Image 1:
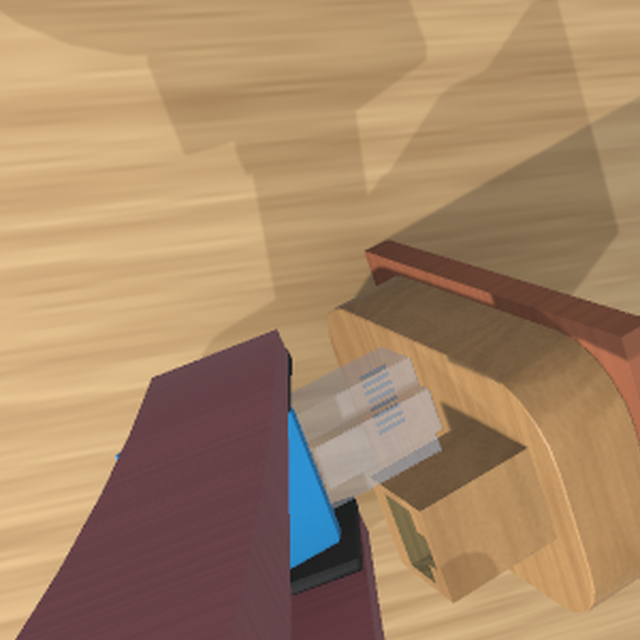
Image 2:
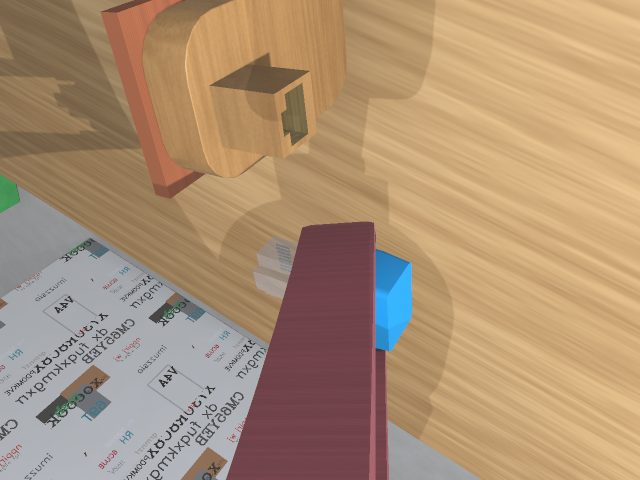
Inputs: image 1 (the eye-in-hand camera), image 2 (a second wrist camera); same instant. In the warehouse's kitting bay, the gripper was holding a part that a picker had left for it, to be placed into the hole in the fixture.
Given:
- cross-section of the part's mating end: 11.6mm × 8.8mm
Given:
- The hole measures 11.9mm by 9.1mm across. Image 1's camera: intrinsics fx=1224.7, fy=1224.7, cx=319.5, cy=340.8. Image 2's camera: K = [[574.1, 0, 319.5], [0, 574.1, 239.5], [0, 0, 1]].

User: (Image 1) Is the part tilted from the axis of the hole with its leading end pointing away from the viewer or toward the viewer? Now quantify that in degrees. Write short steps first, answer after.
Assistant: Leading end at (412, 396)
10 mm back along its center line: (336, 437)
If it were straight, that would be at (337, 438)
The difference has a component of 0.3 px toward the viewer
At about 2.51 px/mm, that's 0.3 / 2.51 = 0.1 mm
Its rear end leans asin(0.1 / 10) = 1° that way, so its leading end points away from the viewer
=> 1° away
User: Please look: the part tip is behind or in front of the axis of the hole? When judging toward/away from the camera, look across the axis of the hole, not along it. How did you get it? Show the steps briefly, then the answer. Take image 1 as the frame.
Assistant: Image 1: leading end at (412, 396), hole at (410, 538)
Image 2: leading end at (268, 264), hole at (297, 114)
Let g be the gap along the axis, d the offset away from image 1's camera, and s the offset downward in image 1
s ≈ -14.7 mm
In image 1 it looks -8.3 mm out along the axis: 0.96 g + 0.28 d + 0.01 s = -8.3
In image 2 it looks 33.3 mm across the axis (down is positive): -0.84 d - 0.54 s = 33.3
Solving: g = 0.3 mm, d = -30.2 mm
=> In front
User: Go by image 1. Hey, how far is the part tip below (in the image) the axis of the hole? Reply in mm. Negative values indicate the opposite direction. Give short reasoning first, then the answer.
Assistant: Leading end at (412, 396), hole at (410, 538)
Gap along the axis ≈ 0.3 mm
Pushed straight in, it lands at (415, 395)
Its miss has a component of 120.7 px toward the top of the picture
Scale that way ≈ 8.23 px/mm
Offset = 120.7 / 8.23 = 14.7 mm
=> -14.7
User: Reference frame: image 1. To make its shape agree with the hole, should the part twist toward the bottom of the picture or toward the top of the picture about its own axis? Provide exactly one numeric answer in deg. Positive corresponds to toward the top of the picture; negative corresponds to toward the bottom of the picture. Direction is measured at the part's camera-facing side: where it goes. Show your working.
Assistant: Across its leading end, its midline runs from (396, 350) to (428, 441)
Matched to the hole, that would run from (398, 351) to (427, 441)
So it's rolled about 3° toward the top of the picture
=> -3
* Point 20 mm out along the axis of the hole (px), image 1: (282, 615)
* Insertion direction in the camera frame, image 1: [0.85, -0.45, 0.29]
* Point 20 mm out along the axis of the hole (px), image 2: (380, 127)
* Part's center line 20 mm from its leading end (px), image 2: (346, 290)
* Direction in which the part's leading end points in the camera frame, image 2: [-0.86, -0.25, 0.45]
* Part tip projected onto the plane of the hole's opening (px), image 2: (267, 264)
